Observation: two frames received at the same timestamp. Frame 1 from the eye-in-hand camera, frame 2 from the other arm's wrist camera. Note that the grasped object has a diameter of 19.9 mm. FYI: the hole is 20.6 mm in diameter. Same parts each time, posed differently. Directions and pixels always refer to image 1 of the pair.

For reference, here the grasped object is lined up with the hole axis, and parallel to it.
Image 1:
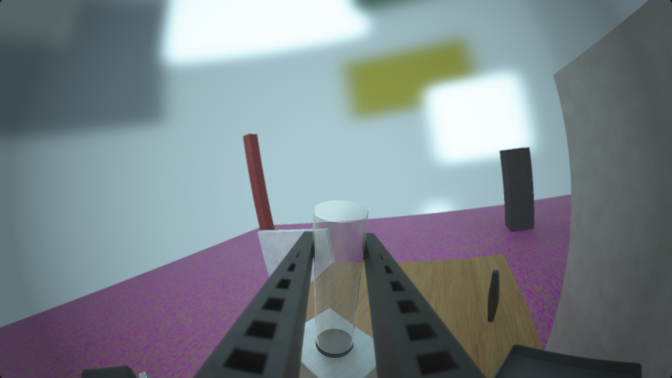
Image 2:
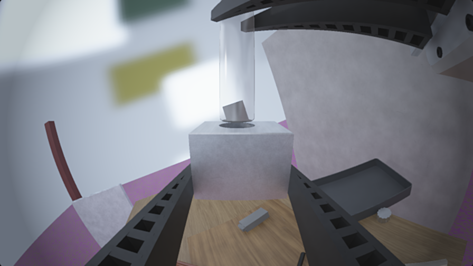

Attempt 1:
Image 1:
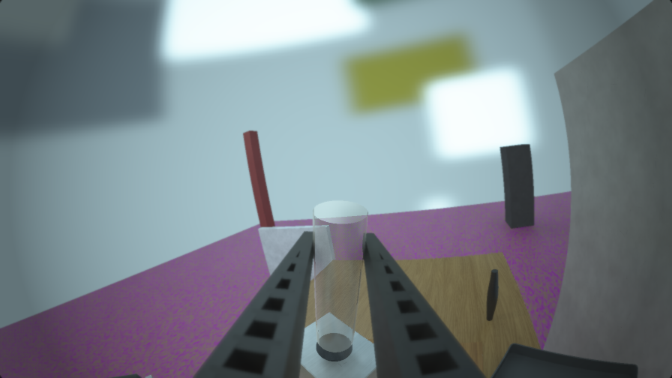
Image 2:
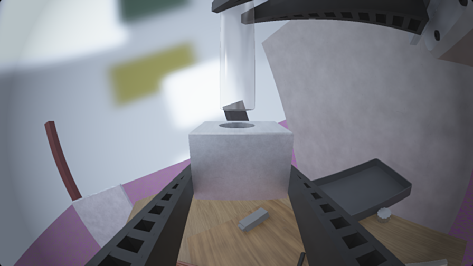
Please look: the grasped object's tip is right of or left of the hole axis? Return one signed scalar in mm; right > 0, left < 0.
0
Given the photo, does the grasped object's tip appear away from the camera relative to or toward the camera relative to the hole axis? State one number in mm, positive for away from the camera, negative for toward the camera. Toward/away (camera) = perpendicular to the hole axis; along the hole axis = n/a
0
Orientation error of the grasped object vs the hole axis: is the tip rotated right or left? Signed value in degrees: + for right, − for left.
0
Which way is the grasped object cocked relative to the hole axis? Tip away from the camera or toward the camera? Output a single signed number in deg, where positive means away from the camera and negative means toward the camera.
0
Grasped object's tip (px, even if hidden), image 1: (335, 338)
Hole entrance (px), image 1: (334, 346)
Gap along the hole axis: 9 mm

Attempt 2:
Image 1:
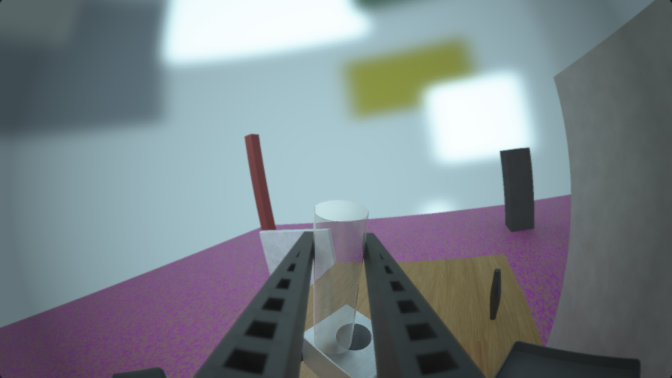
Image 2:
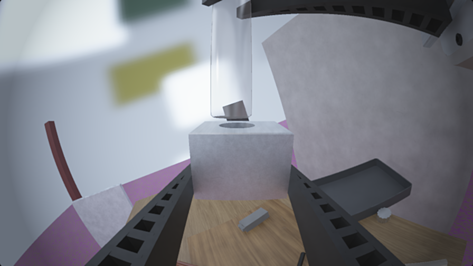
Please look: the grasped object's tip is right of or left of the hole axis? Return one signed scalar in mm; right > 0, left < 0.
-11
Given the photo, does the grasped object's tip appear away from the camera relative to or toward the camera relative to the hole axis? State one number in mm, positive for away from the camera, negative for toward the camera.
-9
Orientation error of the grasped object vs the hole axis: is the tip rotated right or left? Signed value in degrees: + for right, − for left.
-1
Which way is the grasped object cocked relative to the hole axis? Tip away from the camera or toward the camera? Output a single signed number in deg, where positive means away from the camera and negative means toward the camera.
-1
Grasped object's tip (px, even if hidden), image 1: (332, 341)
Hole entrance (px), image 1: (353, 336)
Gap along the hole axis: 6 mm
